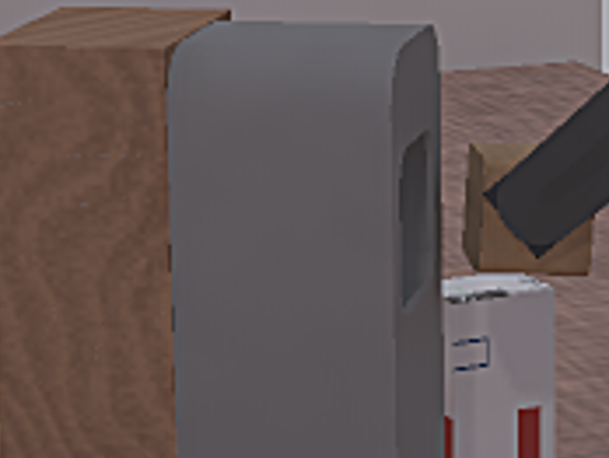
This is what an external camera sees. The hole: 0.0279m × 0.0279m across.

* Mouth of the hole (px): (417, 220)
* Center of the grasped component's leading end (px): (473, 207)
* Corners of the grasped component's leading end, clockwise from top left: (469, 139), (486, 162), (478, 277), (461, 250)
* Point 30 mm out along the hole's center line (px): (584, 224)
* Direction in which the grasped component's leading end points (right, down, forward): [-0.95, -0.04, -0.31]
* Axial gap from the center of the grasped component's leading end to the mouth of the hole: 6.3 mm
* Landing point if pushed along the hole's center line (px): (439, 206)
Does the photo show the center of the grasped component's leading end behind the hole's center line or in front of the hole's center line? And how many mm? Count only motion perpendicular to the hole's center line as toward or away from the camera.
Unclear from this view: somewhere between 13.0 mm behind and 26.0 mm behind. I'd look again from closer, or from another side.
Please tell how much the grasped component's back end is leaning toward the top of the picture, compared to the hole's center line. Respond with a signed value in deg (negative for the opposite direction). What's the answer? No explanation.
0
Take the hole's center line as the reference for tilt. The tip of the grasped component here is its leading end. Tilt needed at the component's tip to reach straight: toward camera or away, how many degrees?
Away, 20°
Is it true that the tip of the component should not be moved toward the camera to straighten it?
Yes
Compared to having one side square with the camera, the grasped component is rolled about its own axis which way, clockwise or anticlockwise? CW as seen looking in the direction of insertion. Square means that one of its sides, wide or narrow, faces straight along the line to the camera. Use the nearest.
Anticlockwise
